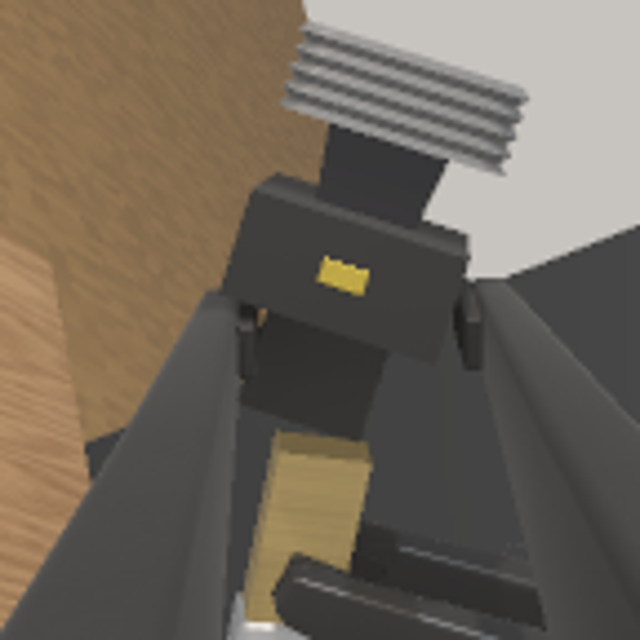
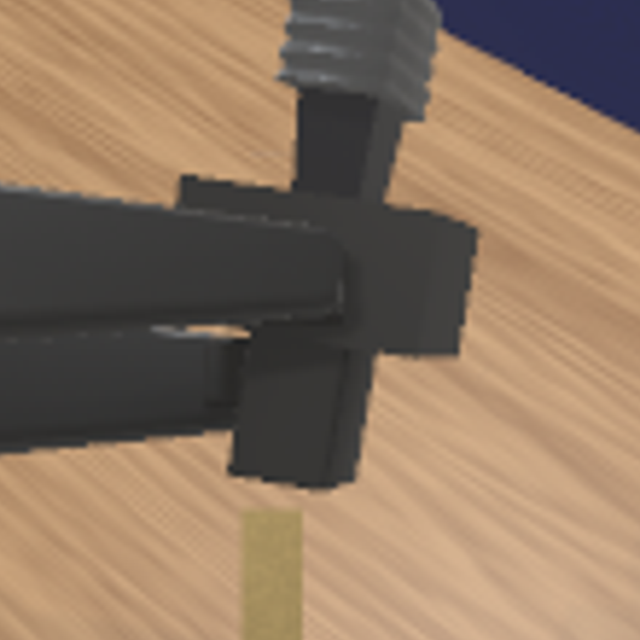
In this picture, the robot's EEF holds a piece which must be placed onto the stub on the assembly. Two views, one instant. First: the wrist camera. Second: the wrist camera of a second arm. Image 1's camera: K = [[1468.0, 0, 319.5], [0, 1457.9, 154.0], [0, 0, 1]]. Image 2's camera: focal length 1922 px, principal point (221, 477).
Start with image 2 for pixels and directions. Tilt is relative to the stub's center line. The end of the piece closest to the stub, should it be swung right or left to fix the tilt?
It should be swung right.
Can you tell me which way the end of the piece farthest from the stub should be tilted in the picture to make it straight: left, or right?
Left
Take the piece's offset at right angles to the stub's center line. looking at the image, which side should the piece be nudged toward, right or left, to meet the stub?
left
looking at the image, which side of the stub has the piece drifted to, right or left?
right
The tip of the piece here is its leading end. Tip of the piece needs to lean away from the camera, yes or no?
No
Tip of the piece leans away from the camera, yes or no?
Yes
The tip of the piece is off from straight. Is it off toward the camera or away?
away
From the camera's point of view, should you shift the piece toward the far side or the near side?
The near side
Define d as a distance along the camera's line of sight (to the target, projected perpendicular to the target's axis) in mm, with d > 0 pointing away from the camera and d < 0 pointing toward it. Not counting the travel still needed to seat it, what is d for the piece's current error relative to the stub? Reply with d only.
3.2
